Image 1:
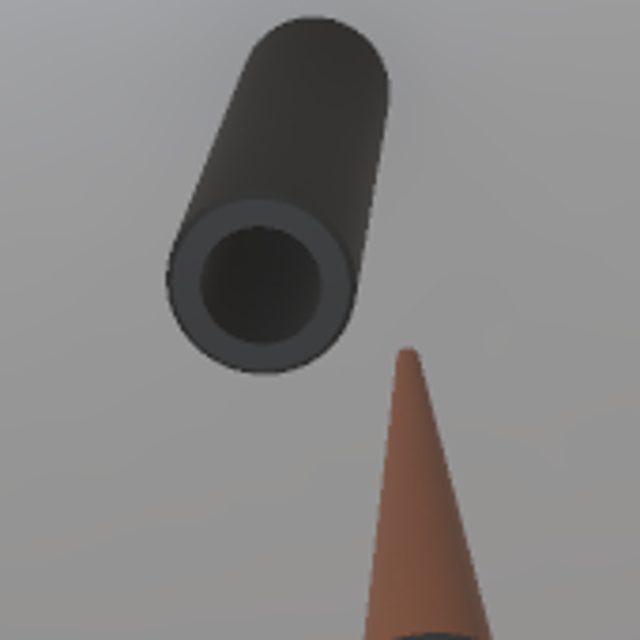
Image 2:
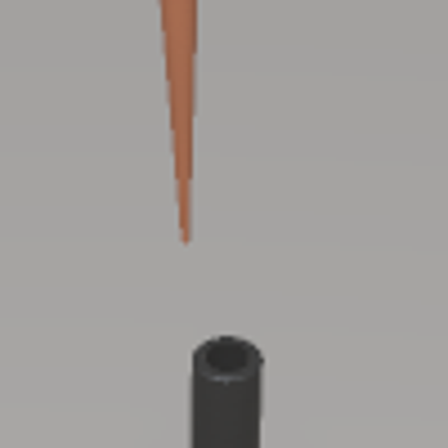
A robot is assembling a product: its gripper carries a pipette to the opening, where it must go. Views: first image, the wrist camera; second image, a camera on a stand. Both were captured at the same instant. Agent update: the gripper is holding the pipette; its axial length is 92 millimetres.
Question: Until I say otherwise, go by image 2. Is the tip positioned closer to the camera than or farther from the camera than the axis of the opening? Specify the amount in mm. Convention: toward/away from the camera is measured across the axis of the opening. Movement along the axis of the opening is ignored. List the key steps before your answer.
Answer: Image 2: tip at (185, 241), opening at (227, 357)
Image 1: tip at (408, 358), opening at (260, 285)
Let g be the gap along the axis, d the offset away from image 2's camera, and s the offset to the right in image 2
s ≈ -7.1 mm
In image 2 it looks 17.7 mm out along the axis: 0.78 g + 0.63 d = 17.7
In image 1 it looks 8.4 mm across the axis (right is positive): 0.91 d - 0.42 s = 8.4
Solving: g = 17.9 mm, d = 6.0 mm
So: farther, 6.0 mm

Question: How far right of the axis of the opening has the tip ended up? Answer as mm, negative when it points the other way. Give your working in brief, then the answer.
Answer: Tip at (185, 241), opening at (227, 357)
Gap along the axis ≈ 18.0 mm
Pushed straight in, it lands at (183, 332)
Its miss has a component of 45.3 px left
Scale that way ≈ 6.38 px/mm
Offset = 45.3 / 6.38 = 7.1 mm
So: -7.1

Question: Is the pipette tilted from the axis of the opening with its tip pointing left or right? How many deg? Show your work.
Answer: Tip at (185, 241)
30 mm back along its center line: (180, 76)
If it were straight, that would be at (189, 80)
The difference has a component of 8.6 px left
At about 6.7 px/mm, that's 8.6 / 6.7 = 1.3 mm
Its back end leans asin(1.3 / 30) = 2° that way, so its tip points right
So: right, 2 degrees

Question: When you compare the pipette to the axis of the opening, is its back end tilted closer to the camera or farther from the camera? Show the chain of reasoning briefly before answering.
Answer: If it were straight, the pipette would be seen about 53° from end-on
It's seen about 55° from end-on
Its back end leans 55 - 53 = 2° farther from the camera, so its tip points closer to the camera
So: farther
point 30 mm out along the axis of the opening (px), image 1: (212, 459)
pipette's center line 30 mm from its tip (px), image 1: (422, 565)
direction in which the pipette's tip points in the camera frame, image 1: [-0.06, -0.37, 0.93]
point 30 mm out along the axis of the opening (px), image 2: (233, 202)
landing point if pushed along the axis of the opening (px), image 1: (418, 263)

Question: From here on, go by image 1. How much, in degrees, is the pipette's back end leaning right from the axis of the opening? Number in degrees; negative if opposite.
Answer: 3

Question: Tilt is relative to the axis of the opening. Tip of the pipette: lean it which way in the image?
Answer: Right

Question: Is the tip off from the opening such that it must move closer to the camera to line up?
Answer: no

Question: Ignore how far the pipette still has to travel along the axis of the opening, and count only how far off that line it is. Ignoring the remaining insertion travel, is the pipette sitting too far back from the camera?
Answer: No.
